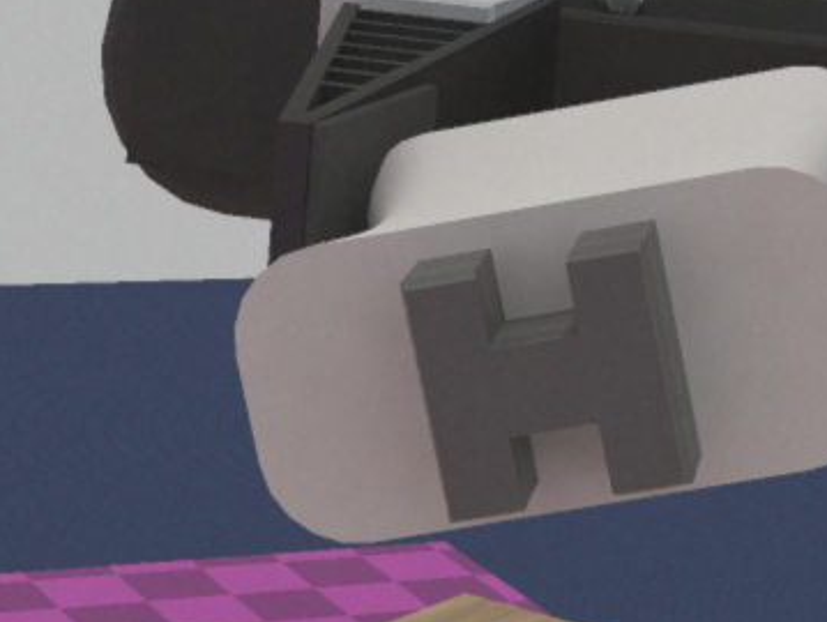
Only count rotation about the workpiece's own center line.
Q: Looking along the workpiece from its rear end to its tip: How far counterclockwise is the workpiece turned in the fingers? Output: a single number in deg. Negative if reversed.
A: -16
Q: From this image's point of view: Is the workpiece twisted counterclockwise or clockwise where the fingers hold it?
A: counterclockwise
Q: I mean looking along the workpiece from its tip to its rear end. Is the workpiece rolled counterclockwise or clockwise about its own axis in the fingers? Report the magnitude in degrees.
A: counterclockwise, 16°
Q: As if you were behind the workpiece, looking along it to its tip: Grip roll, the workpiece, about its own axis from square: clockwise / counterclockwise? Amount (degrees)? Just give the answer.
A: clockwise, 16°
